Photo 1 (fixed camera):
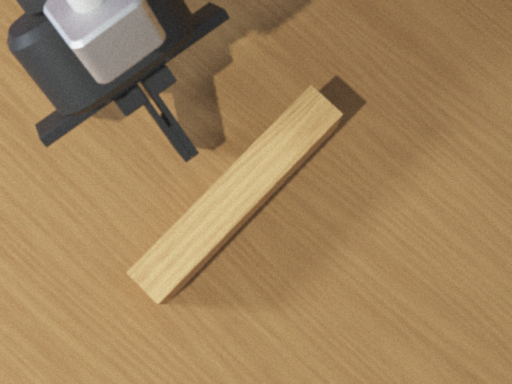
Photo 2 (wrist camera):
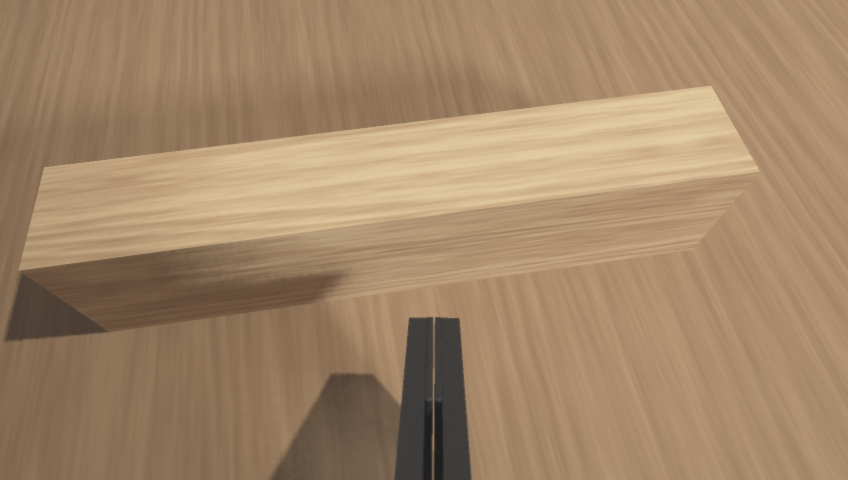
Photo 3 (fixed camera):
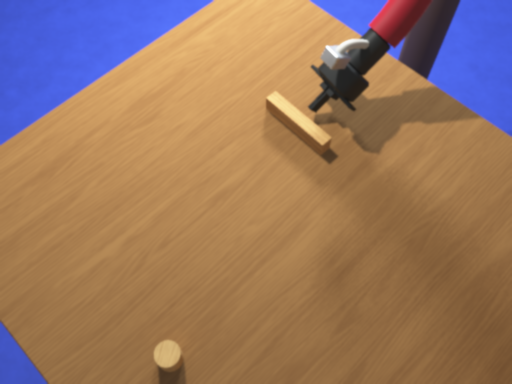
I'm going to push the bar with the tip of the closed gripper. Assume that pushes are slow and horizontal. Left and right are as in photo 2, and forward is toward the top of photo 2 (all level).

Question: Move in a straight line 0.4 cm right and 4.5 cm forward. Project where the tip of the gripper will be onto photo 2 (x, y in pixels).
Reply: [450, 168]

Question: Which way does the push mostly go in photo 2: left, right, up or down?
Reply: up

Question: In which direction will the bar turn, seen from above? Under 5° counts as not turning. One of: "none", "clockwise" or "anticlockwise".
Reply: anticlockwise

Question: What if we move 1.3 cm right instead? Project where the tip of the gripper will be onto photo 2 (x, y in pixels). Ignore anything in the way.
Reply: [507, 371]
